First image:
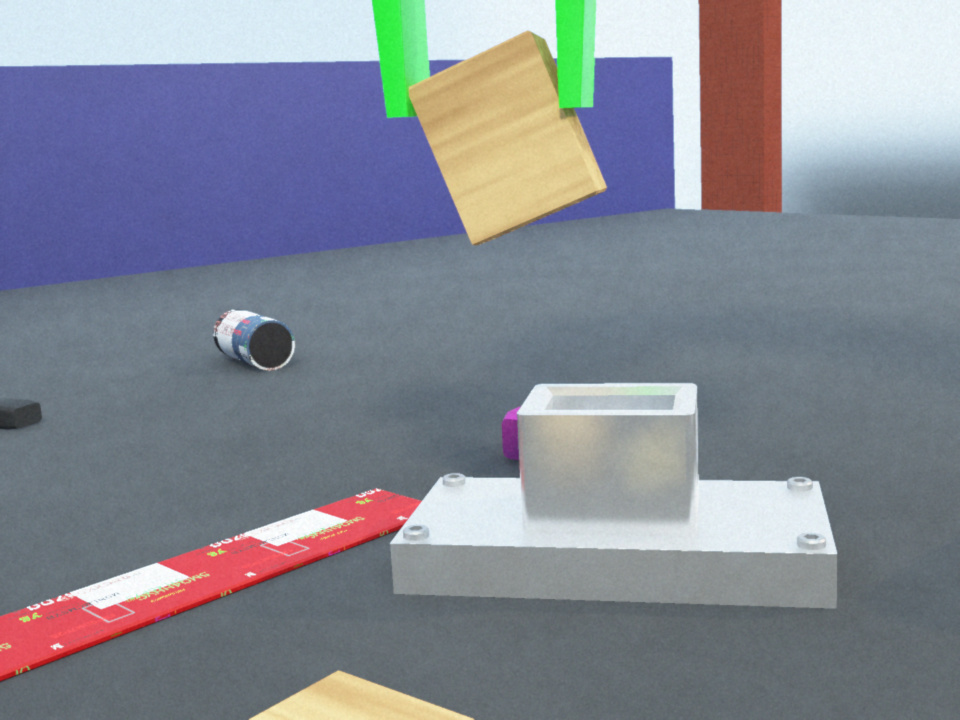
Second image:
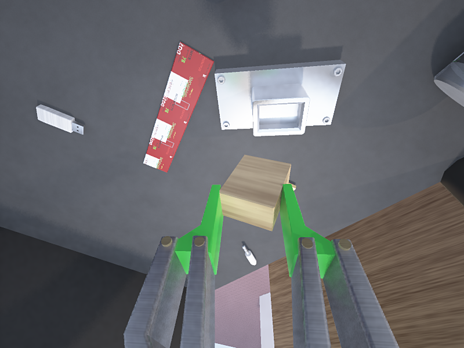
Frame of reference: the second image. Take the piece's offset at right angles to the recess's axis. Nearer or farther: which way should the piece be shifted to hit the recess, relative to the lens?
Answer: Nearer

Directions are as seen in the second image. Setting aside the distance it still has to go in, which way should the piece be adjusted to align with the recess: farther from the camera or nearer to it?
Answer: Nearer

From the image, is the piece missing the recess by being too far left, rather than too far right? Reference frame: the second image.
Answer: Yes

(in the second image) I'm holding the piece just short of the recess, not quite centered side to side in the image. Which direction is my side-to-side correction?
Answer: Rightward.

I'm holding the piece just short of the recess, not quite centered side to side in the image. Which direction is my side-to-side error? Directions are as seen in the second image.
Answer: Leftward.

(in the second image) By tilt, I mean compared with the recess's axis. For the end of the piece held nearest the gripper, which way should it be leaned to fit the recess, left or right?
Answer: right

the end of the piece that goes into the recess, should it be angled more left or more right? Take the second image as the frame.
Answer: left

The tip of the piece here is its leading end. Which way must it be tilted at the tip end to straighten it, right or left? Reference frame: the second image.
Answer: left

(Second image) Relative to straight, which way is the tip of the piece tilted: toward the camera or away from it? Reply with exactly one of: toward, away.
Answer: away

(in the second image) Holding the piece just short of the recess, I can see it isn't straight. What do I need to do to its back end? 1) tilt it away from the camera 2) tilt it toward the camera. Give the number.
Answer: 1

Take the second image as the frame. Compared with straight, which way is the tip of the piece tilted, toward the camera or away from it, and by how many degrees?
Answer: Away from the camera, 6°
